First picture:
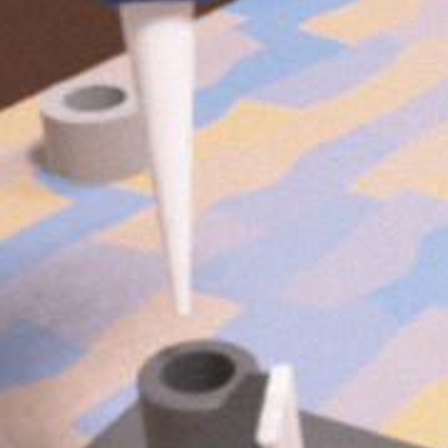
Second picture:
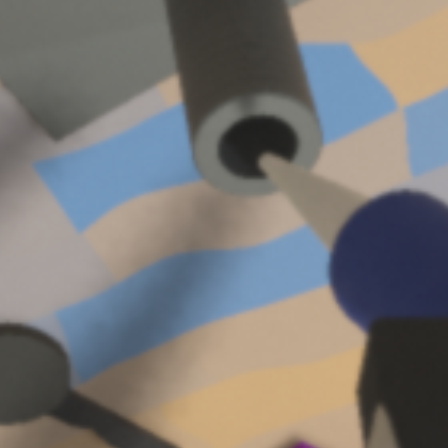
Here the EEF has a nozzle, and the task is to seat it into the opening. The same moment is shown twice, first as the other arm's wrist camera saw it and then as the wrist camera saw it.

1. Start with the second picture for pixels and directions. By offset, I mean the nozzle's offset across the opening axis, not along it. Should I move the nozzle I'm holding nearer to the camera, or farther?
I should move it farther.
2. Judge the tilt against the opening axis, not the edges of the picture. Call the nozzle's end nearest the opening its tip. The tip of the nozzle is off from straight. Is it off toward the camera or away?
away
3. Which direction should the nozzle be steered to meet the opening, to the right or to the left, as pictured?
It should be steered to the left.
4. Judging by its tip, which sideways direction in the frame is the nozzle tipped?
Left
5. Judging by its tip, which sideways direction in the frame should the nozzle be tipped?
Right
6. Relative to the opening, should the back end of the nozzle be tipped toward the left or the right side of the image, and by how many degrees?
Toward the left side, 15 degrees
